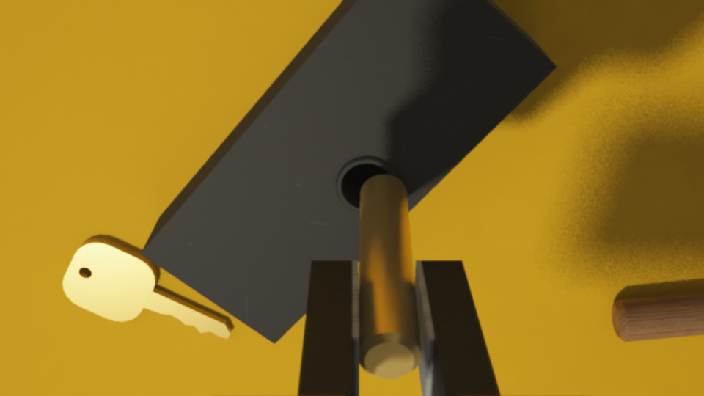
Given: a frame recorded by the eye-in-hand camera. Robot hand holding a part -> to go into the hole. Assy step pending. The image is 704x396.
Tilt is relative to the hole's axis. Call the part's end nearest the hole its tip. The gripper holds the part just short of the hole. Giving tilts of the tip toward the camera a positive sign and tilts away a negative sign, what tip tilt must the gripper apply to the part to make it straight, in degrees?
-5°

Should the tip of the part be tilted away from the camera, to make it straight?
Yes

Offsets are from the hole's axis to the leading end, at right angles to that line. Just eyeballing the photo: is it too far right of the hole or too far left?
It's too far right.

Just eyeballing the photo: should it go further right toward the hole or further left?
It should go further left.

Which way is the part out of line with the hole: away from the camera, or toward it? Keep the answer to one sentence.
It is out of line away from the camera.

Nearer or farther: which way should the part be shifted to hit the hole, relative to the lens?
Nearer

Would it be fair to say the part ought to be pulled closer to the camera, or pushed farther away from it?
pulled
